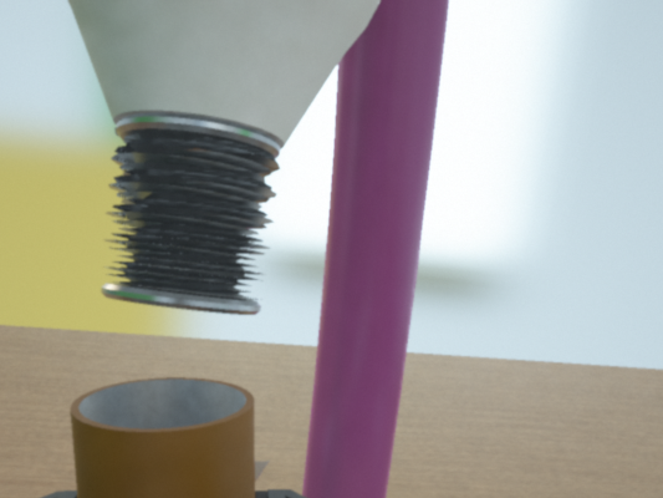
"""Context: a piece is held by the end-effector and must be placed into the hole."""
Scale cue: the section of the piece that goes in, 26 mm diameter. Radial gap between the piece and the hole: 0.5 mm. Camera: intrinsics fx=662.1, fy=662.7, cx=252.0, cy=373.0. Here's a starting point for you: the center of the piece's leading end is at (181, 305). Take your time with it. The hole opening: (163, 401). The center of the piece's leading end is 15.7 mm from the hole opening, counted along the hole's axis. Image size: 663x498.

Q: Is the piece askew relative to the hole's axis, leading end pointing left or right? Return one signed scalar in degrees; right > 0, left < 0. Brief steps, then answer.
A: Leading end at (181, 305)
30 mm back along its center line: (202, 107)
If it were straight, that would be at (173, 100)
The difference has a component of 29.5 px right
At about 6.75 px/mm, that's 29.5 / 6.75 = 4.4 mm
Its tail end leans asin(4.4 / 30) = 8° that way, so its leading end points left
Final answer: -8
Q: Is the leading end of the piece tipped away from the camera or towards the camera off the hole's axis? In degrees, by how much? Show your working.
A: If it were straight, the piece would be seen about 81° from end-on
It's seen about 88° from end-on
Its tail end leans 88 - 81 = 7° away from the camera, so its leading end points towards the camera
Final answer: towards, 7 degrees
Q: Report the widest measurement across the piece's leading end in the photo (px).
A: 151 px
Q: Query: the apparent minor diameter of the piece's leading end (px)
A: 7 px
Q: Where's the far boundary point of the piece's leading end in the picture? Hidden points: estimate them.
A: (179, 302)
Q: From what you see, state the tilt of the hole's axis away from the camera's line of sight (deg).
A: 73 degrees
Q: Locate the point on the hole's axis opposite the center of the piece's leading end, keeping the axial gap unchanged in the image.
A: (159, 305)
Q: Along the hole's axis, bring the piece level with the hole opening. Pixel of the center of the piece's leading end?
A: (184, 401)
